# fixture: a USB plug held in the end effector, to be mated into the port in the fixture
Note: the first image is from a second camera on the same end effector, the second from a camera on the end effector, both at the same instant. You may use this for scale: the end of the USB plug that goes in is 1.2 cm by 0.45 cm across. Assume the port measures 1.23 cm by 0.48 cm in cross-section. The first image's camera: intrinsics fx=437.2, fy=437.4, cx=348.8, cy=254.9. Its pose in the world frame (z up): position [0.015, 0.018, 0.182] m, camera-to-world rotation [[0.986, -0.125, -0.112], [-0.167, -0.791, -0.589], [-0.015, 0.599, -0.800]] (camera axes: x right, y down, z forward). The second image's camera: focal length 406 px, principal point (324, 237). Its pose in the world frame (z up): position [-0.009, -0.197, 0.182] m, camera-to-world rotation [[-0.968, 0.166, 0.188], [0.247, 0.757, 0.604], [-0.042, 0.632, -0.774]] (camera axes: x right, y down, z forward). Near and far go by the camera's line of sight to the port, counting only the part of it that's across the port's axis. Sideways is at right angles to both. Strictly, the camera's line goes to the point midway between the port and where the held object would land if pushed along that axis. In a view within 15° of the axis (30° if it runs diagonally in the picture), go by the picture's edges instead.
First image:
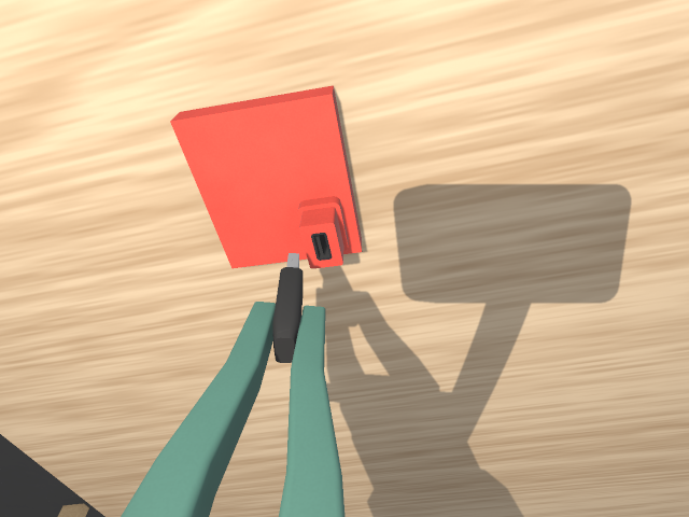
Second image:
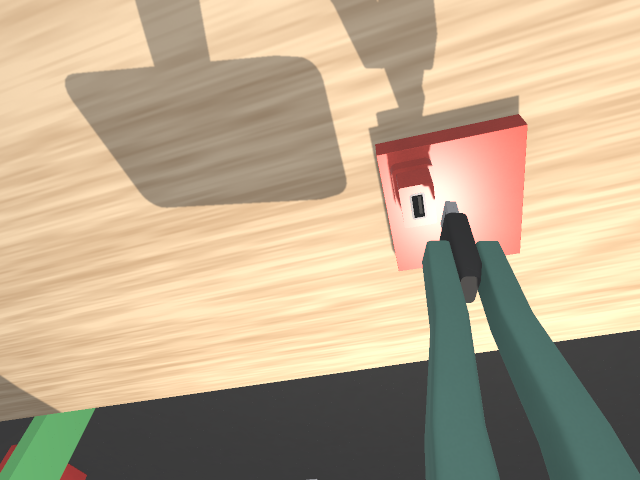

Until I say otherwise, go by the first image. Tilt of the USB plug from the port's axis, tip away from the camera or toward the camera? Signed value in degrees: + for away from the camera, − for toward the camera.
-1

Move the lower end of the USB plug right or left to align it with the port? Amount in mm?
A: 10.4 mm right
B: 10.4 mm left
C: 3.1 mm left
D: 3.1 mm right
A

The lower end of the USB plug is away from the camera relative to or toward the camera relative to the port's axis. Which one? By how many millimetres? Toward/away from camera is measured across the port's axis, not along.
Away, 4.4 mm

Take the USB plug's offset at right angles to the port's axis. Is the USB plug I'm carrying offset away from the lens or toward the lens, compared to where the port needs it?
It's offset away from the lens.

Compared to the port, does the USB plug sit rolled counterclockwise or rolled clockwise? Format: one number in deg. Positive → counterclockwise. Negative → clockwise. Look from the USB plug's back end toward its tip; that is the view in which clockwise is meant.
-14

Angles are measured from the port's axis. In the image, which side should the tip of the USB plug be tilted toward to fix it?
Right

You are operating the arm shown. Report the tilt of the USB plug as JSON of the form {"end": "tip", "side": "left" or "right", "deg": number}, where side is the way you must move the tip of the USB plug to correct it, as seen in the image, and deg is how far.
{"end": "tip", "side": "right", "deg": 3}
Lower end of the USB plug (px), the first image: (294, 264)
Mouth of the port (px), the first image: (321, 246)
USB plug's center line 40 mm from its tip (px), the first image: (286, 337)
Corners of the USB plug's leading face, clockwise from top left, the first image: (288, 252), (299, 253), (299, 275), (288, 275)
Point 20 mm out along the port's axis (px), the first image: (318, 276)
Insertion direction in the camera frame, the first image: [0.02, -0.60, 0.80]
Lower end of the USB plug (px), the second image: (448, 212)
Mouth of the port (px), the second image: (418, 206)
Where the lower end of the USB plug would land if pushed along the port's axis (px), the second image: (444, 200)
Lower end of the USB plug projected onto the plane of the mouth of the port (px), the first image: (296, 251)
